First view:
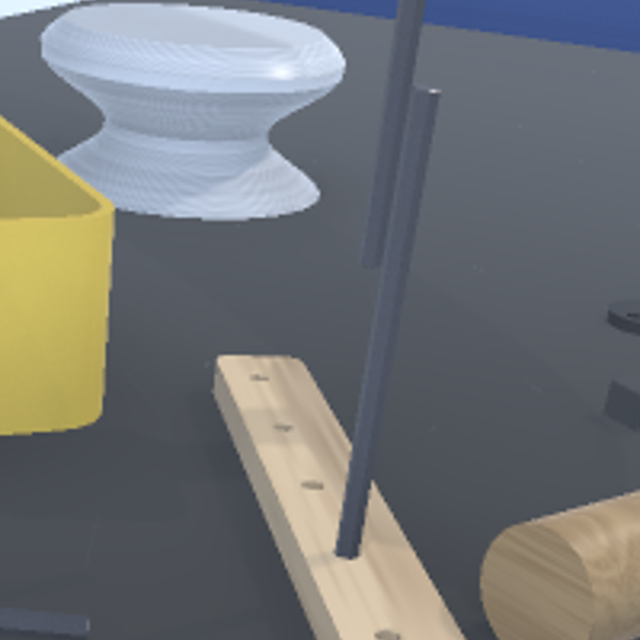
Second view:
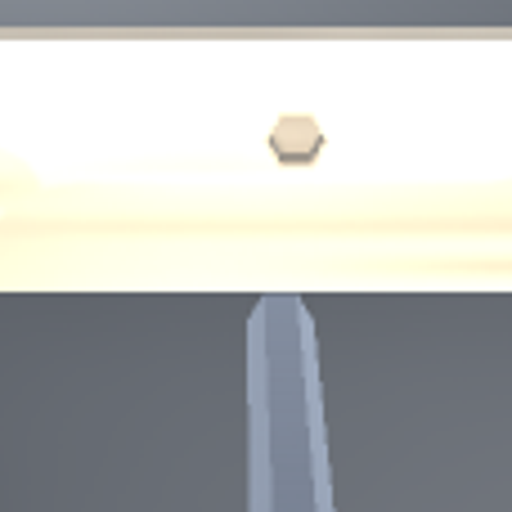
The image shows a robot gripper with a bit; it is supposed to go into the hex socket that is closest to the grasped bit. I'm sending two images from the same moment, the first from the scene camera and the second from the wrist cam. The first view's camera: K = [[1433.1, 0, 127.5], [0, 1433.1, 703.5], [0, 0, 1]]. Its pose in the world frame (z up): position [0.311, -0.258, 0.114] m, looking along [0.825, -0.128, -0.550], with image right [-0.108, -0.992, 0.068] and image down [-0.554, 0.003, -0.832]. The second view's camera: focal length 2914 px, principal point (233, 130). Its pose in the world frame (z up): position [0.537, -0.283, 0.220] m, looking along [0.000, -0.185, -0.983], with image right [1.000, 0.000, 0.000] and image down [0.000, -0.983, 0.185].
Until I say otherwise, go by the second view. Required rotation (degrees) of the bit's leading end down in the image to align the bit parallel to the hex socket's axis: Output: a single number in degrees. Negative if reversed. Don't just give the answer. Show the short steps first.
Leading end at (280, 321)
30 mm back along its center line: (289, 468)
If it were straight, that would be at (289, 468)
The difference has a component of 0.0 px up in the image
At about 18.87 px/mm, that's 0.0 / 18.87 = 0.0 mm
Its tail end leans asin(0.0 / 30) = 0° that way
=> 0
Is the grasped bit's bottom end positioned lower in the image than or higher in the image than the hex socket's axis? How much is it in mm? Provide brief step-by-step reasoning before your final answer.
Leading end at (280, 321), hex socket at (296, 140)
Gap along the axis ≈ 40.1 mm
Pushed straight in, it lands at (271, 186)
Its miss has a component of 46.3 px down in the image
Scale that way ≈ 13.17 px/mm
Offset = 46.3 / 13.17 = 3.5 mm
=> Lower, 3.5 mm
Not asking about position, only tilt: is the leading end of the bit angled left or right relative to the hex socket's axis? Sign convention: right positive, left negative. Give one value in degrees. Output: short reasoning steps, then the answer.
Leading end at (280, 321)
30 mm back along its center line: (289, 468)
If it were straight, that would be at (289, 468)
The difference has a component of 0.0 px right
At about 19.63 px/mm, that's 0.0 / 19.63 = 0.0 mm
Its tail end leans asin(0.0 / 30) = 0° that way
=> 0
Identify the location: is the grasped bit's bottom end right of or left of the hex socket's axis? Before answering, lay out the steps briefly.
Leading end at (280, 321), hex socket at (296, 140)
Gap along the axis ≈ 40.1 mm
Pushed straight in, it lands at (271, 186)
Its miss has a component of 24.6 px left
Scale that way ≈ 13.43 px/mm
Offset = 24.6 / 13.43 = 1.8 mm
=> Left
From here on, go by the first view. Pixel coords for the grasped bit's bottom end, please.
(369, 264)
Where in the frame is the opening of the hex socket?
(312, 484)
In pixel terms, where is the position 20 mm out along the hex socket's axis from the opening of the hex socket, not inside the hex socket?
(328, 377)
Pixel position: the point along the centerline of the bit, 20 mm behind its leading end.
(390, 136)
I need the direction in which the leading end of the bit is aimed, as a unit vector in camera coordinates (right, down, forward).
[-0.07, 0.83, 0.55]
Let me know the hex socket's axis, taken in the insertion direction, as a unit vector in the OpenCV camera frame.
[-0.07, 0.83, 0.55]
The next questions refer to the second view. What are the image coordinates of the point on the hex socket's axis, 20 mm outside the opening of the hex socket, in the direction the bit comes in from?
(302, 196)
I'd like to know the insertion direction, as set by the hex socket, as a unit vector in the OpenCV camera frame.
[0.00, -0.19, 0.98]
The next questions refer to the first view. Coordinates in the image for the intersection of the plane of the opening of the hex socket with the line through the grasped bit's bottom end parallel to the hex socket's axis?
(333, 488)
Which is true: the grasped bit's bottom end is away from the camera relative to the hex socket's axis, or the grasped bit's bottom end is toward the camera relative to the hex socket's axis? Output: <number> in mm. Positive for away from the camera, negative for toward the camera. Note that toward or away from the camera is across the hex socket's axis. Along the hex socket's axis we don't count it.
-0.8
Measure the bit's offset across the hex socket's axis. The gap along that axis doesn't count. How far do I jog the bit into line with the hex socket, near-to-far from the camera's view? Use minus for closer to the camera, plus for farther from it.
+0.8 mm
